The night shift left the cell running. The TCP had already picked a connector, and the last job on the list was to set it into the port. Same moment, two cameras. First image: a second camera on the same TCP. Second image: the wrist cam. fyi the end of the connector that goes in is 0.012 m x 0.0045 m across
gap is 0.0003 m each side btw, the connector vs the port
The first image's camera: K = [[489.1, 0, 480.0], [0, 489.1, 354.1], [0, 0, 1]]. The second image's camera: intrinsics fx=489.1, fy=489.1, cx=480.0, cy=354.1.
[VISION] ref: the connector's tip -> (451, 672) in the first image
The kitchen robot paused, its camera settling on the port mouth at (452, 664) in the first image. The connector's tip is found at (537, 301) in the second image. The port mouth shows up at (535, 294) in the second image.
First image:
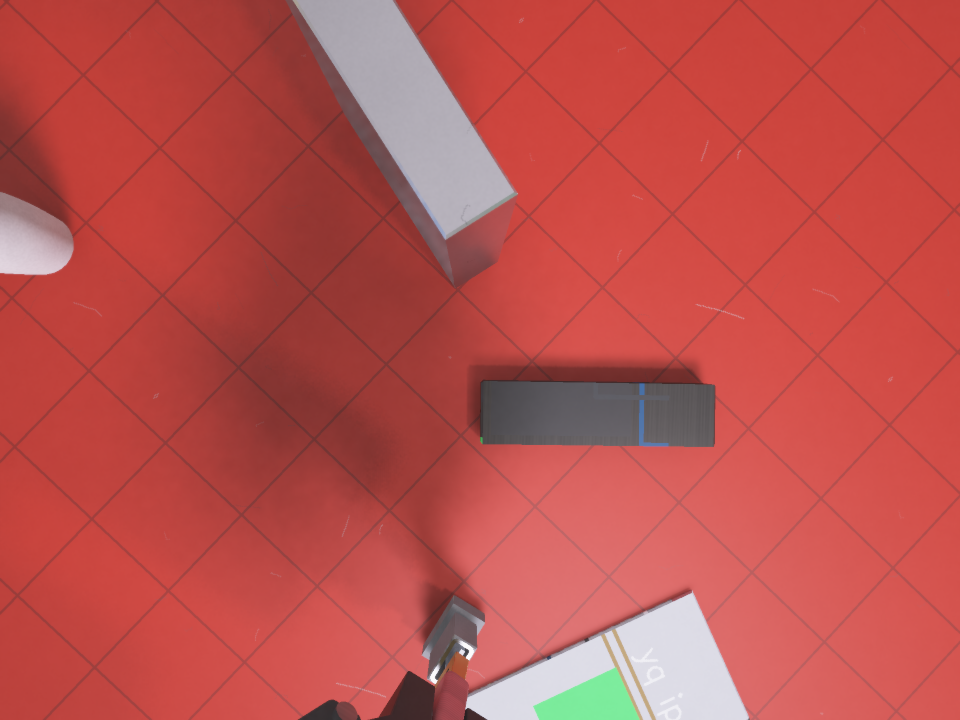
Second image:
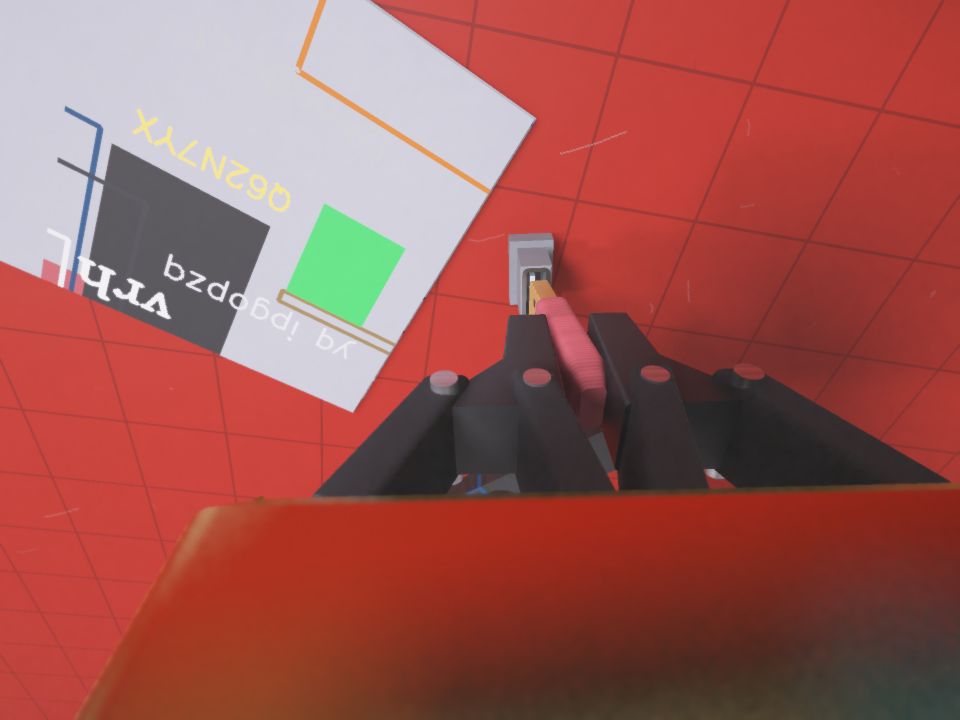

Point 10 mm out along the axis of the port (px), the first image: (450, 687)
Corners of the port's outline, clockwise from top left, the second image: (526, 272), (546, 271), (544, 314), (526, 315)
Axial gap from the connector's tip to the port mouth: 4 mm
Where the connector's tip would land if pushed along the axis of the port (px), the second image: (535, 294)
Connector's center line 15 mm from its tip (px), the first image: (443, 706)
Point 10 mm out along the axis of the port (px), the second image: (540, 312)
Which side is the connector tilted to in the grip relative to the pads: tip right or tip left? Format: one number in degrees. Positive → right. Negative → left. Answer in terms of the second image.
-7
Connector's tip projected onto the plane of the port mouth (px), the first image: (452, 663)
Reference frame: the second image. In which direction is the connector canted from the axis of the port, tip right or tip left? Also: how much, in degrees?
Left, 7°
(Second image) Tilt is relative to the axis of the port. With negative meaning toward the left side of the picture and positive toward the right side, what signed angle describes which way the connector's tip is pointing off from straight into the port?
-7°
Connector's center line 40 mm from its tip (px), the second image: (586, 397)
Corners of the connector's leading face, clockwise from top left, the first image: (456, 650), (469, 659), (446, 695), (434, 685)
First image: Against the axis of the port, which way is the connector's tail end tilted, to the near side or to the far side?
Near side
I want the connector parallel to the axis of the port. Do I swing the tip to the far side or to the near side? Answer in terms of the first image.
Near side
